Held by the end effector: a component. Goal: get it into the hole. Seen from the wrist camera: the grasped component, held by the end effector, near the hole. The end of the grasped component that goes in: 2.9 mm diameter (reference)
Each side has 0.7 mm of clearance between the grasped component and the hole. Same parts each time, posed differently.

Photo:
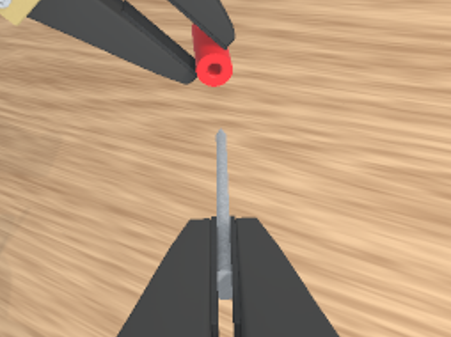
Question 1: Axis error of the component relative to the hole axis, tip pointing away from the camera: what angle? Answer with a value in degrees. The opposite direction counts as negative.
+6.1

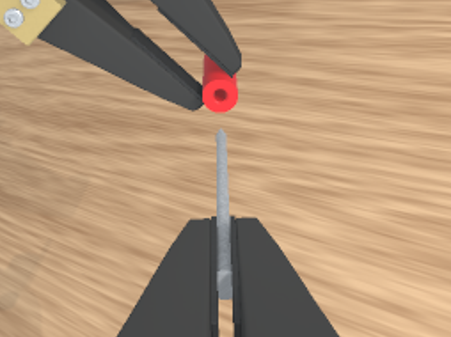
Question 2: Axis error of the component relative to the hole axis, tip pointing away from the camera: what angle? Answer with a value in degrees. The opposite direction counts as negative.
0.0

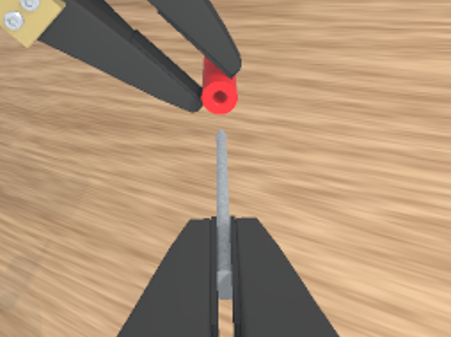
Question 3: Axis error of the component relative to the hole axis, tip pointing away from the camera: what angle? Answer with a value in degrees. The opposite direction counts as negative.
0.0
